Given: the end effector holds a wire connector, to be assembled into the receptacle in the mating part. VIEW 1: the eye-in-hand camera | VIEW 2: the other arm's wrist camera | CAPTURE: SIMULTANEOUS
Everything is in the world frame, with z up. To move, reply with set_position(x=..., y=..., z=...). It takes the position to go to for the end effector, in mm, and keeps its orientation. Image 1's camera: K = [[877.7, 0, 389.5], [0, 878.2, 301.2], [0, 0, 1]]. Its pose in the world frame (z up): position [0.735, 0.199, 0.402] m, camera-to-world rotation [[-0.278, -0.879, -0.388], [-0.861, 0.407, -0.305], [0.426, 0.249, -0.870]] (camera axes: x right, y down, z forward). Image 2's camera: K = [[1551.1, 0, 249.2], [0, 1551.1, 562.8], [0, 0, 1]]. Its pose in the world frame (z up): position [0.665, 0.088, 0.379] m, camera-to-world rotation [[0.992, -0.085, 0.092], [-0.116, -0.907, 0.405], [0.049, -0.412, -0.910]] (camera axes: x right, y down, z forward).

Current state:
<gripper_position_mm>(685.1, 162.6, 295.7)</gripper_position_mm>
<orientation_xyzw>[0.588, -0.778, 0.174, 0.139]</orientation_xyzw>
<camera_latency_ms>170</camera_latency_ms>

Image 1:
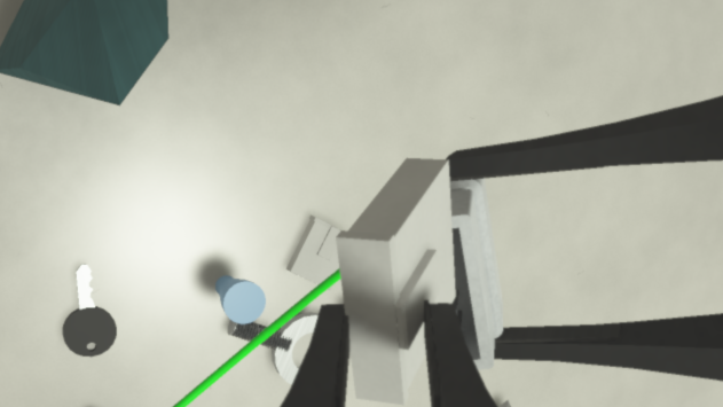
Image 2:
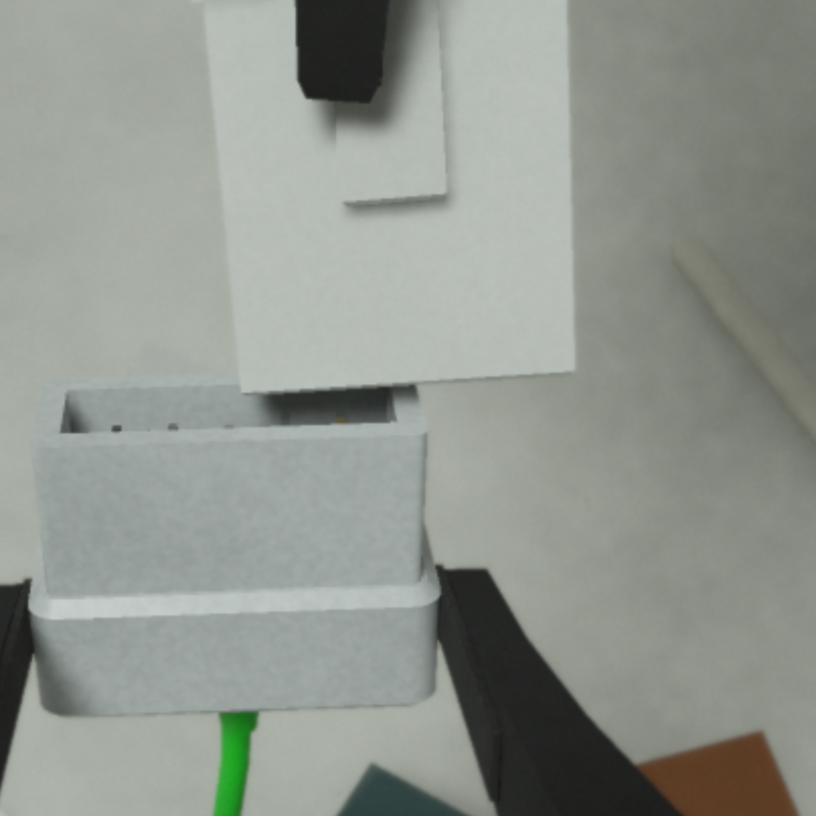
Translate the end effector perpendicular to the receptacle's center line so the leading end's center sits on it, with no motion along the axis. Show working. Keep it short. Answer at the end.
Now at (685.1, 162.6, 295.7)
Move by (-13.3, 0.7, -0.4)
x: 685.1 - 13.3 = 671.8
y: 162.6 + 0.7 = 163.3
z: 295.7 - 0.4 = 295.3
So: set_position(x=671.8, y=163.3, z=295.3)
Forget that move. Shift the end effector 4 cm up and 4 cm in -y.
set_position(x=685.1, y=122.6, z=335.7)
